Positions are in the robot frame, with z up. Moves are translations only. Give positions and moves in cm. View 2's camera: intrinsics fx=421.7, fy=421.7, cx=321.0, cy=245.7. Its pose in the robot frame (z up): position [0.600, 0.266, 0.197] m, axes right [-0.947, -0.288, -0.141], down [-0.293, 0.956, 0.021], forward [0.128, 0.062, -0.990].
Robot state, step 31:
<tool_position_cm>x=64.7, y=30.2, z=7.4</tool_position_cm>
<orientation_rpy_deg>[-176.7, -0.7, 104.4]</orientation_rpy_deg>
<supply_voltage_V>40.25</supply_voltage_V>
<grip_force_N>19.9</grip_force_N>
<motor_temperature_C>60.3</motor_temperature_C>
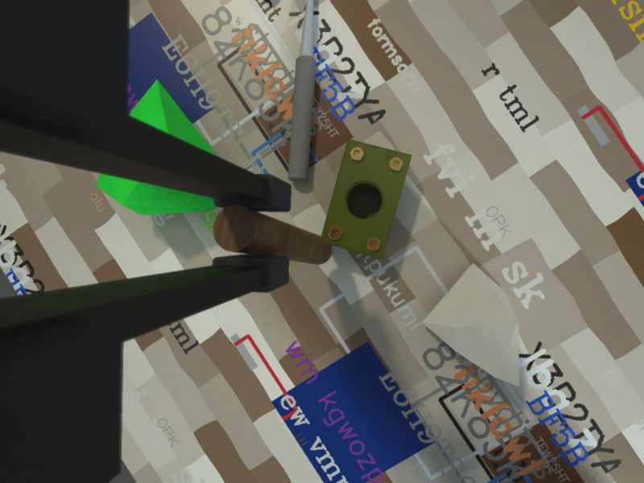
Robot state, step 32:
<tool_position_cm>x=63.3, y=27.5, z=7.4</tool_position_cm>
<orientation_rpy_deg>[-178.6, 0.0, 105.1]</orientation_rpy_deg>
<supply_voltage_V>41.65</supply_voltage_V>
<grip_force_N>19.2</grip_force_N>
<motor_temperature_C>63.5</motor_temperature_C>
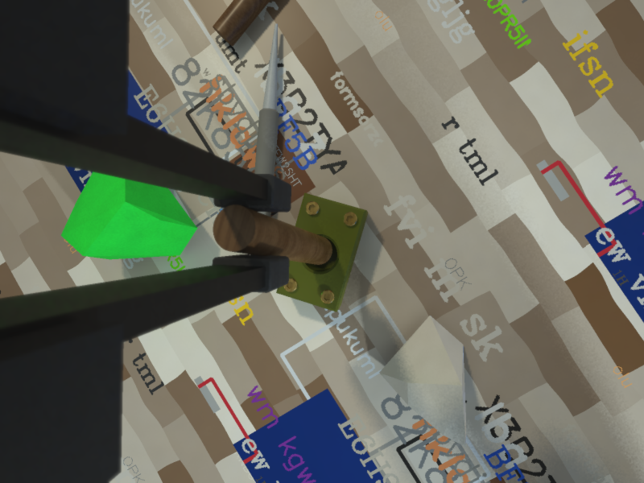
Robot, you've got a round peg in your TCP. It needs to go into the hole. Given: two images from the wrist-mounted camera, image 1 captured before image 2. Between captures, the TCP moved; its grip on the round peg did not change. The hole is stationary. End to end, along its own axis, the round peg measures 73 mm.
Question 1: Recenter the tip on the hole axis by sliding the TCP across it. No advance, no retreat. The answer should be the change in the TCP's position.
x=0.0, y=0.2, z=0.0
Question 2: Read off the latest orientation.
[-178.6, 0.0, 105.1]
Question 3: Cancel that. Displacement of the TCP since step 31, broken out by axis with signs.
x=-1.4, y=-2.7, z=0.0
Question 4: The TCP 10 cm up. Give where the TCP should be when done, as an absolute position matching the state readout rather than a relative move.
x=63.3, y=27.5, z=17.4
